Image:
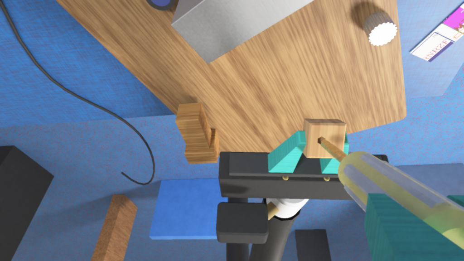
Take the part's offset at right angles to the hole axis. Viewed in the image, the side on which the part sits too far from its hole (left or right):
Left
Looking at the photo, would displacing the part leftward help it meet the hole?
No
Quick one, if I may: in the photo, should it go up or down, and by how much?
Down, 2.2 mm
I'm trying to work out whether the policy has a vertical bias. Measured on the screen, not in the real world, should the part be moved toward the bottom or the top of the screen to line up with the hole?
Bottom
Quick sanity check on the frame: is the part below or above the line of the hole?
Above
